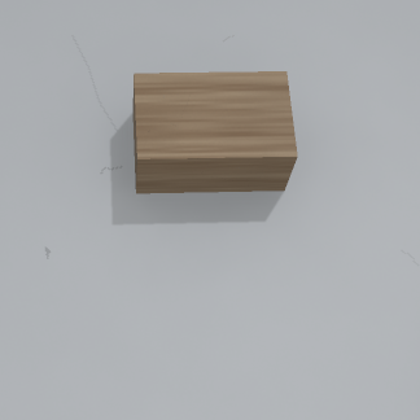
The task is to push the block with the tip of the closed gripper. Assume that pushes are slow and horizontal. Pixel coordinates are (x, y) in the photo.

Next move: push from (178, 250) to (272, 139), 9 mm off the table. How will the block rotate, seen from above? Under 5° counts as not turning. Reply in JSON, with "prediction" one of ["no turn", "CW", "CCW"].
{"prediction": "CCW"}
